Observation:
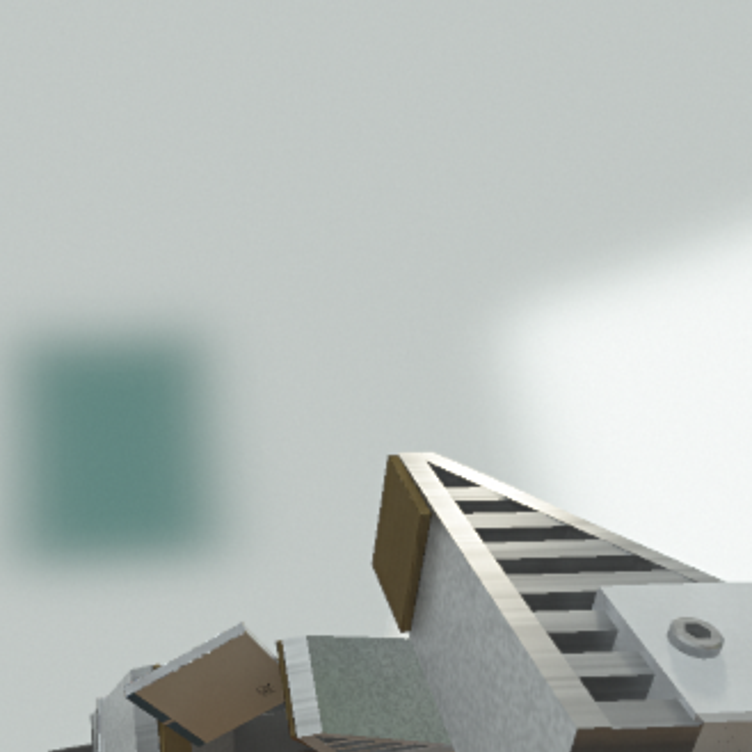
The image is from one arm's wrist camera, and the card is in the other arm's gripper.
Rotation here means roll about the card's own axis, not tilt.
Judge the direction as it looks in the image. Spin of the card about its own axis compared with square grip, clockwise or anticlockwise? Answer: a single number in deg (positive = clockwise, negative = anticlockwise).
-17

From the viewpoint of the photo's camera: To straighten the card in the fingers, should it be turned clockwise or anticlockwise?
Clockwise
